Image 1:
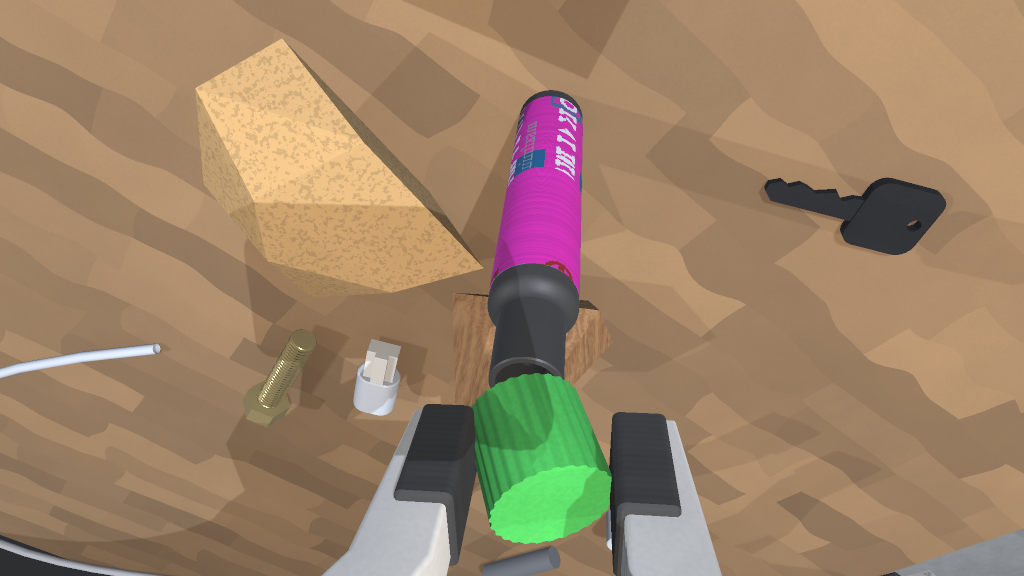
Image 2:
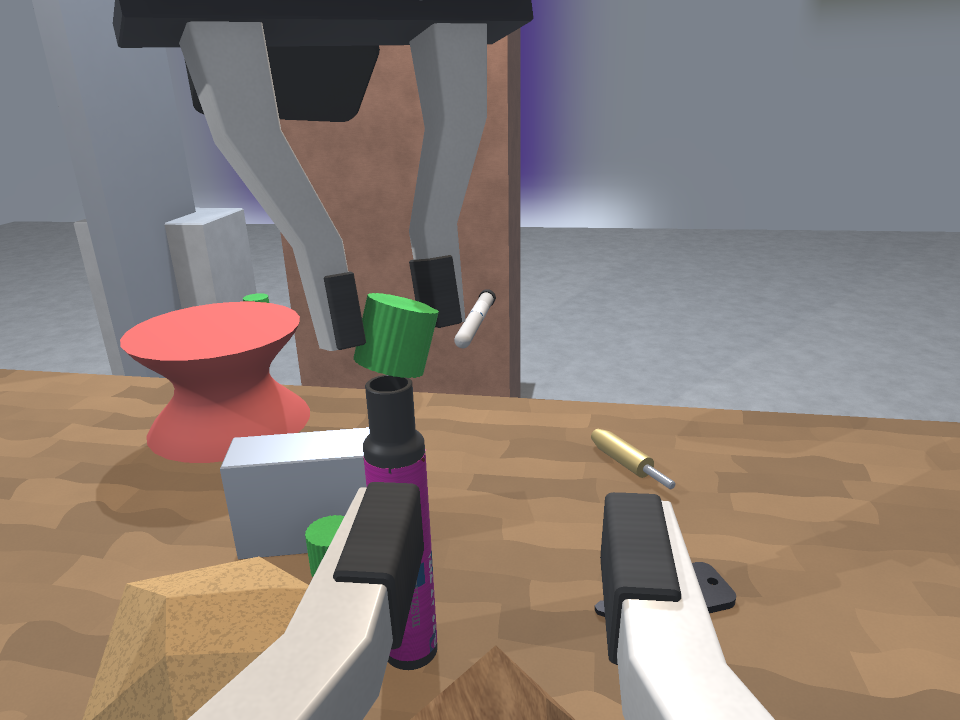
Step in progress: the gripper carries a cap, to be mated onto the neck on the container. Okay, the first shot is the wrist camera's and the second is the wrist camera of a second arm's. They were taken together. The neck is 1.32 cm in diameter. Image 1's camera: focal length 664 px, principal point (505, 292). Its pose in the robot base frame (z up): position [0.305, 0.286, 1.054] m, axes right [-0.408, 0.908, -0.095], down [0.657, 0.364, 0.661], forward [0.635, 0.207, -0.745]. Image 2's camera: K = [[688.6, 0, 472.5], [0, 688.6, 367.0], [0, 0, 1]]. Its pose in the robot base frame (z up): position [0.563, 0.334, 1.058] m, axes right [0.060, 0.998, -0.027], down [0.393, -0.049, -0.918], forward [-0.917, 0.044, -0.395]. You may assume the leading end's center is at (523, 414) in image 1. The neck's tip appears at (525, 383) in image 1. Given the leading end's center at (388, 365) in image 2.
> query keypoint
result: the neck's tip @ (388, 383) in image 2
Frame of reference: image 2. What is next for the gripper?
Tilt the cap's tail end 17° left and 8° to the near side, pivoting on its leading end. Move the cap 1.0 mm to the far side. Then push it straight on.
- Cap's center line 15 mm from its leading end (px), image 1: (548, 489)
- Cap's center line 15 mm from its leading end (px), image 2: (400, 313)
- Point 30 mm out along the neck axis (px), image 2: (380, 279)
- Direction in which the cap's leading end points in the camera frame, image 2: [-0.25, 0.94, 0.22]
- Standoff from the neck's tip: 5.7 mm
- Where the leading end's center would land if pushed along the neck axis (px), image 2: (390, 384)
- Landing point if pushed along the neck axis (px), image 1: (525, 388)

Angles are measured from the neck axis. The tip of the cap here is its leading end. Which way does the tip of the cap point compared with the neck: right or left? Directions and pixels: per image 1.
Left
